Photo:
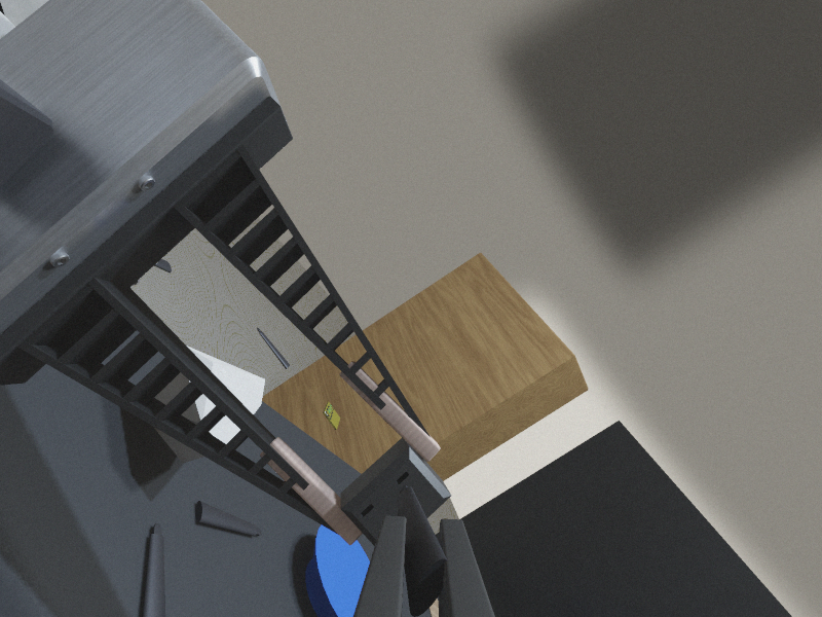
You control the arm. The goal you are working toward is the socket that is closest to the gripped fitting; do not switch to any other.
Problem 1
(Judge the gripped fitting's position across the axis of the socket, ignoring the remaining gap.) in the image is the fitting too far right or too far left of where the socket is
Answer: too far left
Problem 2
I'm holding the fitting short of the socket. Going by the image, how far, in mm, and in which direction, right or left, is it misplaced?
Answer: 1.2 mm, left
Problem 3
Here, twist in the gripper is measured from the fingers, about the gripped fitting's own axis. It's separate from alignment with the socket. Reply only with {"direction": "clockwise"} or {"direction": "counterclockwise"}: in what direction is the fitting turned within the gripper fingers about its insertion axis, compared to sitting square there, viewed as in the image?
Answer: {"direction": "clockwise"}
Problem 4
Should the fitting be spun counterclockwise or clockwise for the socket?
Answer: Clockwise
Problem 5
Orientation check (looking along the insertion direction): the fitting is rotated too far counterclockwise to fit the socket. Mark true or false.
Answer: True
